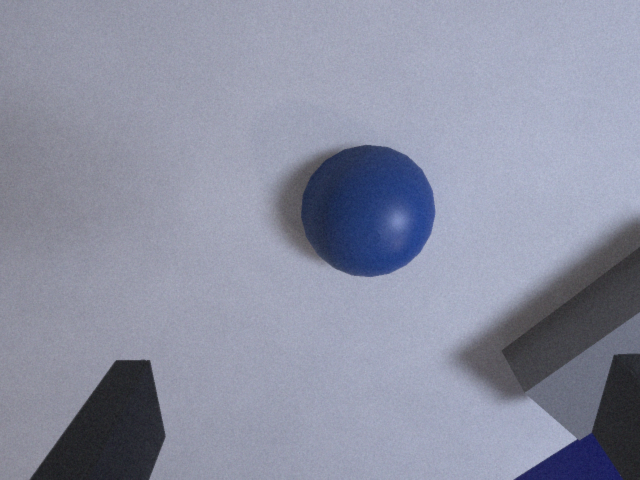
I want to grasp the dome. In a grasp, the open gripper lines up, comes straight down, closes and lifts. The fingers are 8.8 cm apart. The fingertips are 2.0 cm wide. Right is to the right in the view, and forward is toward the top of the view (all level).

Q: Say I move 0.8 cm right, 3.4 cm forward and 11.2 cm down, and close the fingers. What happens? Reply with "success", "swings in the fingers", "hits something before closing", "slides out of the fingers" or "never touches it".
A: never touches it

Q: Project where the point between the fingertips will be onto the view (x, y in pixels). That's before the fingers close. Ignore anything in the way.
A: (371, 121)

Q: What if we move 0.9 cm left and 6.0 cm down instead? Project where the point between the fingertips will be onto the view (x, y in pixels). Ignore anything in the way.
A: (328, 261)
